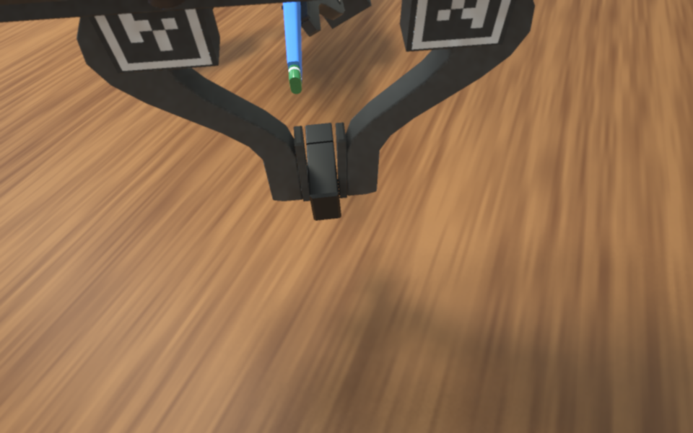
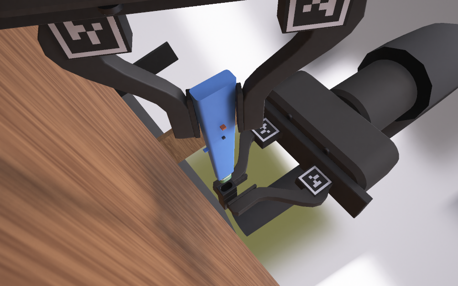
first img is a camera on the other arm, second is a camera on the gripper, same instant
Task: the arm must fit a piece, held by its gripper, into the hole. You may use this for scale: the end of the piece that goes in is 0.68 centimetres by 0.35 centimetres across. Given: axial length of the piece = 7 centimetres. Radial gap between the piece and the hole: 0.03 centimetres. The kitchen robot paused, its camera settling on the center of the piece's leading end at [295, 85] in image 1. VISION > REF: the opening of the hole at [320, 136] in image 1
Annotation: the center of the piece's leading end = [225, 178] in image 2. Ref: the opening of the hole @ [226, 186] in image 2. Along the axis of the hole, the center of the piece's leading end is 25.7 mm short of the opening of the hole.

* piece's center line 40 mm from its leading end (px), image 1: [291, 10]
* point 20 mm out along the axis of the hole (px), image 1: [315, 87]
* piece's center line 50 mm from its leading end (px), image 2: [217, 121]
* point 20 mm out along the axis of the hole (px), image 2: [224, 171]
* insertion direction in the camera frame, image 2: [0.05, 0.52, 0.85]
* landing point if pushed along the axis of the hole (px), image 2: [227, 197]
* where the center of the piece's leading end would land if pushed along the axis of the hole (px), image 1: [298, 147]
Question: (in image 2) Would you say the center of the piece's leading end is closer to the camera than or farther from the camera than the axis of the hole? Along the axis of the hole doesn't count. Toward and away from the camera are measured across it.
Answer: closer
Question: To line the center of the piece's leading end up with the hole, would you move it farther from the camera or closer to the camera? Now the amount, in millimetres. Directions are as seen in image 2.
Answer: farther, 7.0 mm
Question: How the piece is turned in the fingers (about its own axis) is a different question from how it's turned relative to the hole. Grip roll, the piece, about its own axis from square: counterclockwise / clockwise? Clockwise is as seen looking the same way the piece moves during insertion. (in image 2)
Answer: counterclockwise
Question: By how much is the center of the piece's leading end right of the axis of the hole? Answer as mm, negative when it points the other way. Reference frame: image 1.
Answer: -6.0
